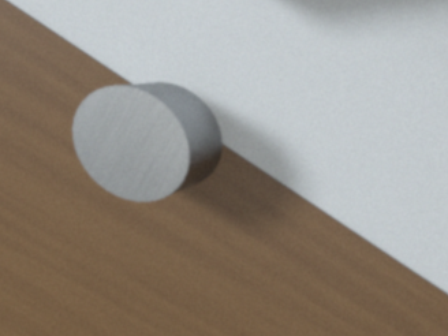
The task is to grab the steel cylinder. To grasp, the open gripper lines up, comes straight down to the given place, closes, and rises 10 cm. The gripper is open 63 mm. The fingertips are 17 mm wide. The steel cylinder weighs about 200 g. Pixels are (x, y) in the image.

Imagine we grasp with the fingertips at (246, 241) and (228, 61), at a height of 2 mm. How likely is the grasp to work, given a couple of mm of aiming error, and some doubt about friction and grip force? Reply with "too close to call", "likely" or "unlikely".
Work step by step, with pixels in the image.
Way in: clear.
The fingers overlap it by 23 mm from their tips.
They only catch its edge, so the first finger pushes it aside.
Answer: unlikely
